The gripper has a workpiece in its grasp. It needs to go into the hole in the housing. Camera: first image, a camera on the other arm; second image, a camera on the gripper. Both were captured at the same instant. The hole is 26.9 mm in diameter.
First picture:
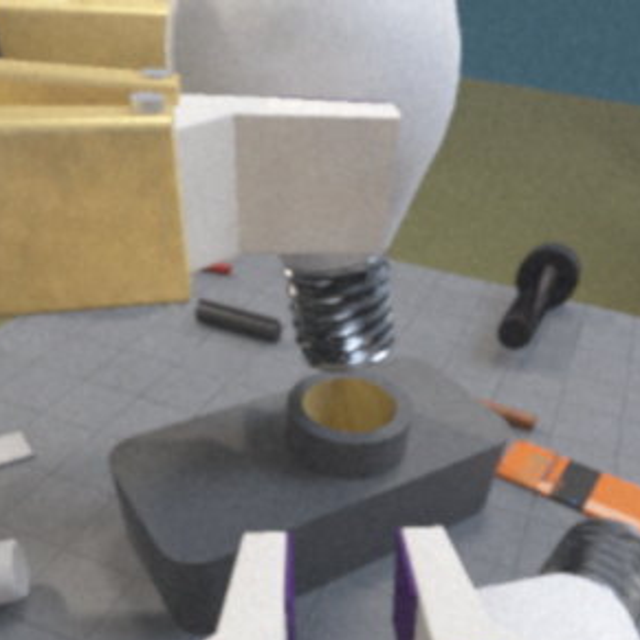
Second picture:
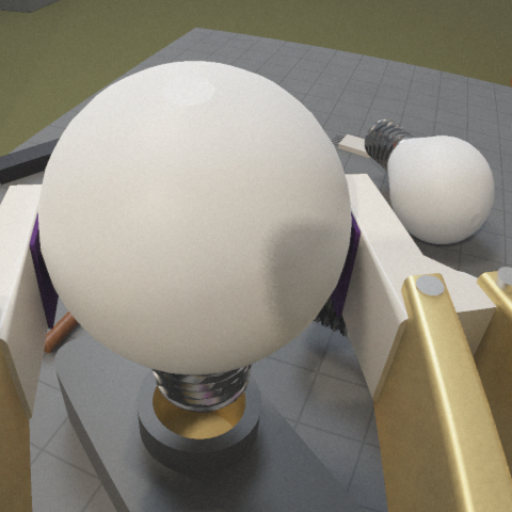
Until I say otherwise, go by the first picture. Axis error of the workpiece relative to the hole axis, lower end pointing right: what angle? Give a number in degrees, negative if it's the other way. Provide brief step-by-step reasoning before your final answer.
Lower end at (345, 348)
50 mm back along its center line: (319, 127)
If it were straight, that would be at (365, 127)
The difference has a component of 45.7 px left
At about 4.88 px/mm, that's 45.7 / 4.88 = 9.4 mm
Its tail end leans asin(9.4 / 50) = 11° that way, so its lower end points right
=> 11

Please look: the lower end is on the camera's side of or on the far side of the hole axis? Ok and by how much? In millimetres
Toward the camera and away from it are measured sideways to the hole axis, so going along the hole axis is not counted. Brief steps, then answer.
The first picture: lower end at (345, 348), hole at (350, 403)
The second picture: lower end at (202, 370), hole at (199, 399)
Let g be the gap along the axis, d the offset away from the first picture's camera, and s the offset to the right in the first picture
s ≈ -2.6 mm
In the first picture it looks 14.0 mm out along the axis: 0.83 g + 0.56 d + 0.01 s = 14.0
In the second picture it looks 0.5 mm across the axis (right is positive): -1.0 d + 0.1 s = 0.5
Solving: g = 17.4 mm, d = -0.8 mm
=> 0.8 mm to the camera's side

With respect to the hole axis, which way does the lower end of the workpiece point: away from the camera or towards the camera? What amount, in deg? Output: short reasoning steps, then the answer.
If it were straight, the workpiece would be seen about 60° from end-on
It's seen about 62° from end-on
Its tail end leans 62 - 60 = 2° away from the camera, so its lower end points towards the camera
=> 2° towards

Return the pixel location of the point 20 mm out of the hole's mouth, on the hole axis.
(356, 339)

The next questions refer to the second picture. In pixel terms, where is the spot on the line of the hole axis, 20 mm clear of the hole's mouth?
(200, 356)

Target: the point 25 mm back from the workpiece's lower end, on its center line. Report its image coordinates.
(199, 319)

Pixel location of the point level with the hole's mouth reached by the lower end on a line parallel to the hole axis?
(201, 407)

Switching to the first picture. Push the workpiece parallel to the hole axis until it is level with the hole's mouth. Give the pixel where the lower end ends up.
(340, 404)

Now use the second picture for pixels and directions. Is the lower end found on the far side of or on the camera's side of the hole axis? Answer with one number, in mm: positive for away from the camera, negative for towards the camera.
-2.7

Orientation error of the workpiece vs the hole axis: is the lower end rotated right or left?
Right

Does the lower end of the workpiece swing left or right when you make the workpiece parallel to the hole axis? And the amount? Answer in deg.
2° left
